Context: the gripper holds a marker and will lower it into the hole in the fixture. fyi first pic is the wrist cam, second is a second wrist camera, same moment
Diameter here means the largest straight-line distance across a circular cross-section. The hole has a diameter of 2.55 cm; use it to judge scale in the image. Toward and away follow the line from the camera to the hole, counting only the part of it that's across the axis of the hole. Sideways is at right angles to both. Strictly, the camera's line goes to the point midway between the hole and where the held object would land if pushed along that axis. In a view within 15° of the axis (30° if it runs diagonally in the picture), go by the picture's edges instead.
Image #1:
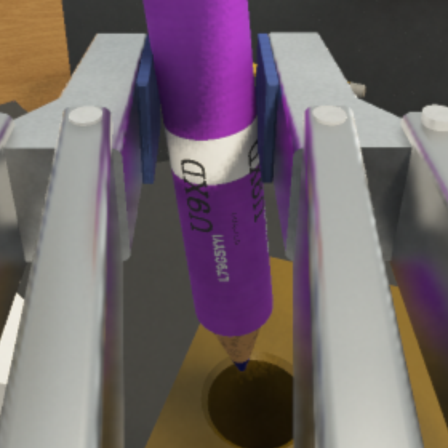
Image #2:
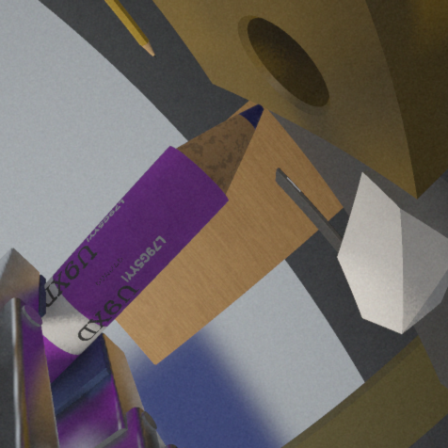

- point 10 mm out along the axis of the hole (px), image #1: (258, 372)
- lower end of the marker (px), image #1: (241, 368)
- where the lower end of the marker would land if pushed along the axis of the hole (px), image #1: (240, 395)
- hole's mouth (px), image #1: (256, 398)

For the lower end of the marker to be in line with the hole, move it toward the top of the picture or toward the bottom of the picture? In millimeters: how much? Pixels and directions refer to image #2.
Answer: up, 3.7 mm

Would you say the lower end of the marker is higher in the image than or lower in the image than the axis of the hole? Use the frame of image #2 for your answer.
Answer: lower
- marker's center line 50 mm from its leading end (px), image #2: (118, 259)
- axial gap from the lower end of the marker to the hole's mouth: 10.7 mm

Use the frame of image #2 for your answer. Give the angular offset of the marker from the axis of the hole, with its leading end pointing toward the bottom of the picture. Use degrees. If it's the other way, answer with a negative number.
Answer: -6

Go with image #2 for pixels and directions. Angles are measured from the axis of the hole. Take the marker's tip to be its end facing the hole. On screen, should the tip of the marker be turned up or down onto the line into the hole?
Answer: down
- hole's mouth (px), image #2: (282, 66)
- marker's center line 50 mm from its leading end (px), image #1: (221, 209)
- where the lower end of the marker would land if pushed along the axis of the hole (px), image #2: (291, 80)
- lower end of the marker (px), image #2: (261, 106)

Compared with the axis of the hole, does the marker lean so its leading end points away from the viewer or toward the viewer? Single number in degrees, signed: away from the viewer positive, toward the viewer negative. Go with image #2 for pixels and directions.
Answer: -2

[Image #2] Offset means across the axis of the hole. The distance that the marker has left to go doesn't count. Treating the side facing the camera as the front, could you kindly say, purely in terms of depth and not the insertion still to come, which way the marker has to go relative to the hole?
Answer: Toward the front

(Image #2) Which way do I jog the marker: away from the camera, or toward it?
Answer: toward
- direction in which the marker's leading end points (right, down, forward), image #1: [0.11, 0.88, 0.46]
